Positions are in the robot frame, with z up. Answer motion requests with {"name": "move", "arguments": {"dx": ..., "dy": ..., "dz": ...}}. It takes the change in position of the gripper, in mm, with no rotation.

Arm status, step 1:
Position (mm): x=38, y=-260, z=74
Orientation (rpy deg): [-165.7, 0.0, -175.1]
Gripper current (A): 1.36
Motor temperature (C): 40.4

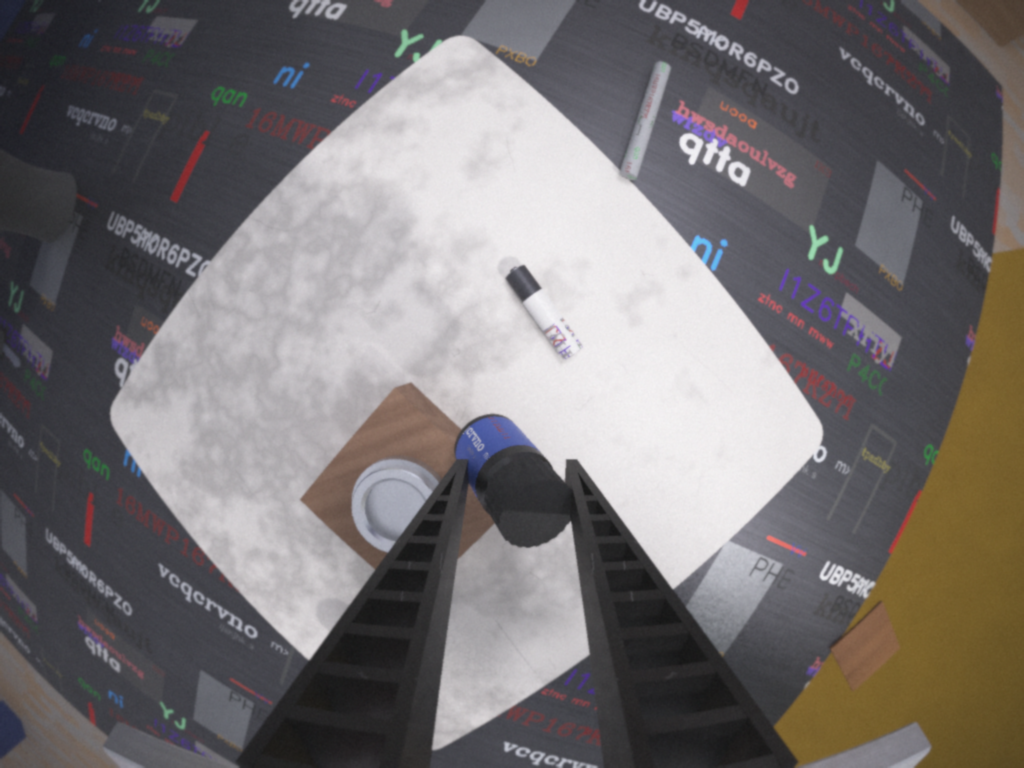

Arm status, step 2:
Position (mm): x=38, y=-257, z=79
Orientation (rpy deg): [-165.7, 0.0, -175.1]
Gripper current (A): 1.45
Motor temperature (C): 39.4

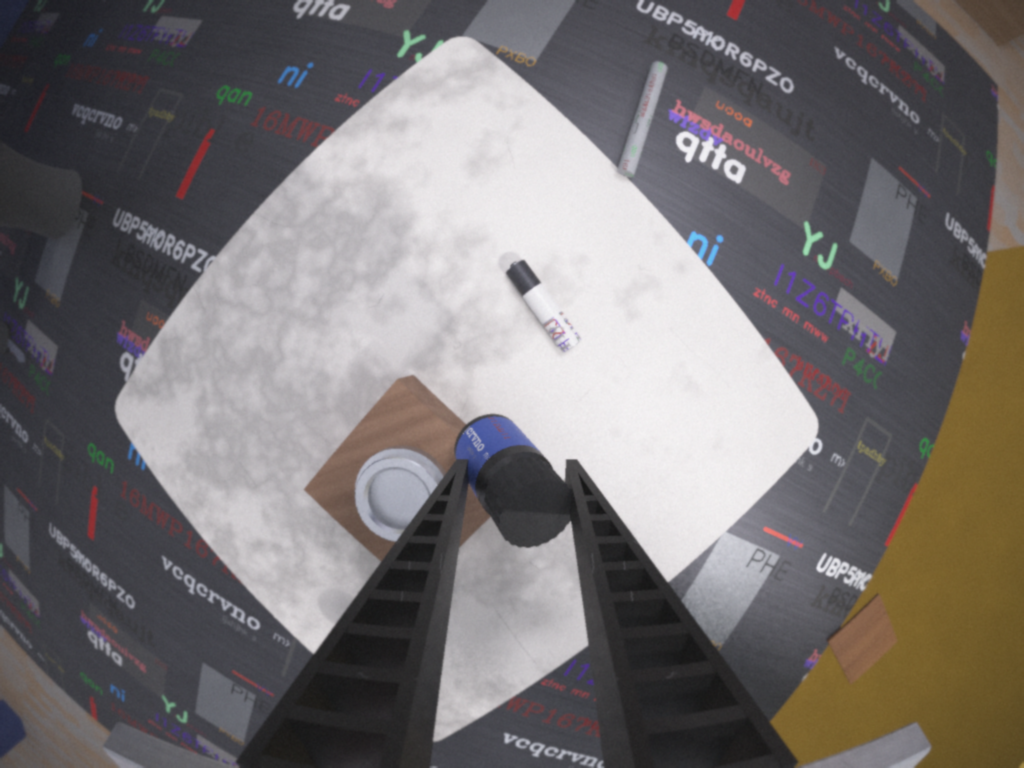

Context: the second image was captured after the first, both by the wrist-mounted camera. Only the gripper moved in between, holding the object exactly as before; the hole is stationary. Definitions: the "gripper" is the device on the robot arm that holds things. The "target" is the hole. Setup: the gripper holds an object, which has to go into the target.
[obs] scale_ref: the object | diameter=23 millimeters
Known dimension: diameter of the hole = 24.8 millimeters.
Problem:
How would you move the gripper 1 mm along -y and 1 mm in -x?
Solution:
{"name": "move", "arguments": {"dx": -1, "dy": -1, "dz": 0}}
